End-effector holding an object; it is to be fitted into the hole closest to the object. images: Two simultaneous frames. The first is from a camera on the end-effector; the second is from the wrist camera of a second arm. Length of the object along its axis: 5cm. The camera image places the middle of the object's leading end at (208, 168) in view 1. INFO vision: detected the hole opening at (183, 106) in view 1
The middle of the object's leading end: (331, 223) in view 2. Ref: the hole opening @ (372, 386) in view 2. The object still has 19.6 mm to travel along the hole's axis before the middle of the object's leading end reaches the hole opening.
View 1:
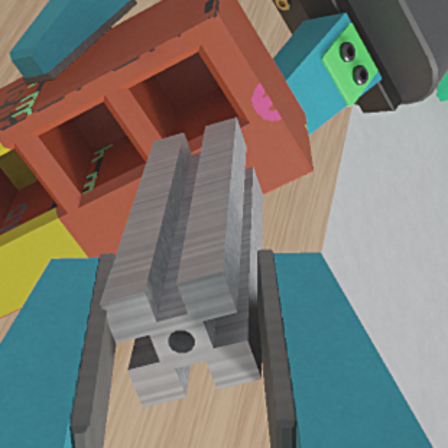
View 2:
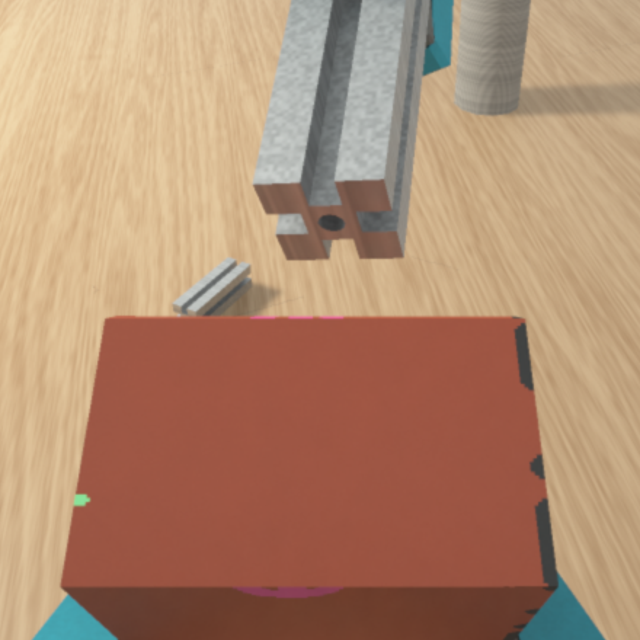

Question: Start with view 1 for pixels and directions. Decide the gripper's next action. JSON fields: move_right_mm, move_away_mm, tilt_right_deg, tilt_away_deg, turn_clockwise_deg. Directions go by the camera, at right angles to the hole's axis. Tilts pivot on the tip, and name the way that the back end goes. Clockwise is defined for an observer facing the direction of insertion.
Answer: {"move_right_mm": -5.8, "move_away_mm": -1.5, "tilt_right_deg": 2, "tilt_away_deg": 7, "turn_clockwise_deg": -12}

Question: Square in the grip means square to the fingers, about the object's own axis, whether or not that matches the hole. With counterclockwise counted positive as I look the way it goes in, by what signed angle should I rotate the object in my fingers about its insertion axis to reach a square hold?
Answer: -17°

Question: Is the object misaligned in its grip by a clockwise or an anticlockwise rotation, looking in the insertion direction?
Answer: Anticlockwise
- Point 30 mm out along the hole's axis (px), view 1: (171, 189)
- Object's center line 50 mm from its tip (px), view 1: (181, 341)
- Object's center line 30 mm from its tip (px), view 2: (359, 41)
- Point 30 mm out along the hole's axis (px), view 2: (369, 177)
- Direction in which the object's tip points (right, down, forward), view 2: [-0.11, 0.88, -0.47]
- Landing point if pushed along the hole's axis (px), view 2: (330, 369)
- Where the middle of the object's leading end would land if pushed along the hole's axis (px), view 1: (212, 116)

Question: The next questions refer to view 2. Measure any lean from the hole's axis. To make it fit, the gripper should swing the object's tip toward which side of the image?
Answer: Right
